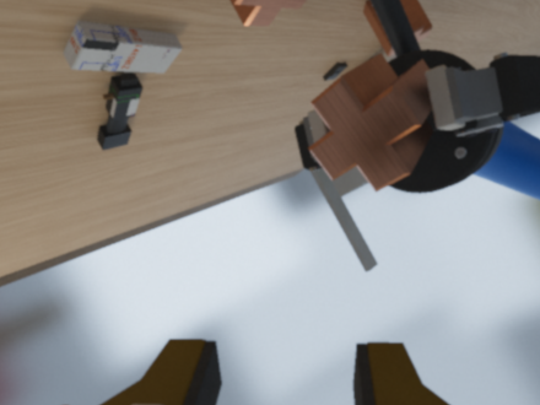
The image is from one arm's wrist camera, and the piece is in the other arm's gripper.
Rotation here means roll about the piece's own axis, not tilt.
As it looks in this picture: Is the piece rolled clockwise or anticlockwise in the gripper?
Anticlockwise
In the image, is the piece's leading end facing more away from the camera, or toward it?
Toward
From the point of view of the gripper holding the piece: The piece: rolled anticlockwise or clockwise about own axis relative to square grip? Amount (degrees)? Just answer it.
Clockwise, 18 degrees
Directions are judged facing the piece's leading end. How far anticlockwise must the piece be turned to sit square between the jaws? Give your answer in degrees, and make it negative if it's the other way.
-18
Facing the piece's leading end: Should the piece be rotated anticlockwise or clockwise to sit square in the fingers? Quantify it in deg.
Clockwise, 18 degrees
